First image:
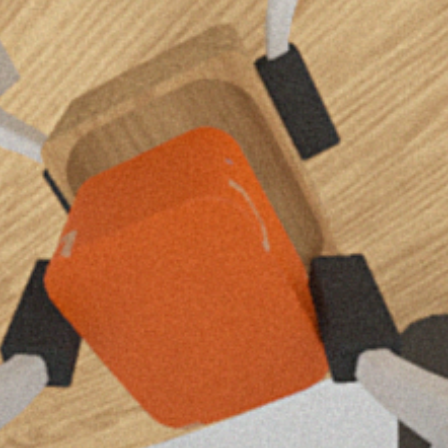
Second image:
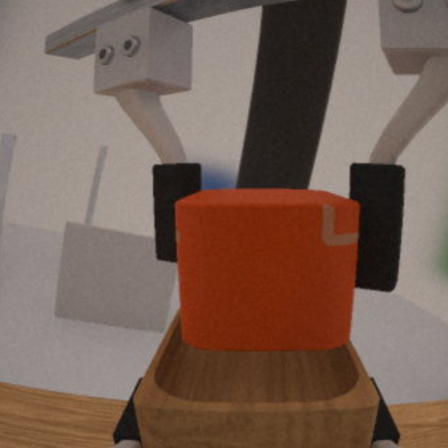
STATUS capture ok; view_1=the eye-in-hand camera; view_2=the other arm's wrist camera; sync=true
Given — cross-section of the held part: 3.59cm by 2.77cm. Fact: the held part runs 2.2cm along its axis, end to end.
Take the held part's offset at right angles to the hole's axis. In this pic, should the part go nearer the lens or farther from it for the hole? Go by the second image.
Nearer
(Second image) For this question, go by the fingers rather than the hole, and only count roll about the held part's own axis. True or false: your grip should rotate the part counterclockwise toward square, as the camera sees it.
False
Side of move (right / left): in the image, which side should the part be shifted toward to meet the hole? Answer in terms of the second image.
Left
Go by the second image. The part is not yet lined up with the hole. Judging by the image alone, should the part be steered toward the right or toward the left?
Toward the left
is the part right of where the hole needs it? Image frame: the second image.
yes
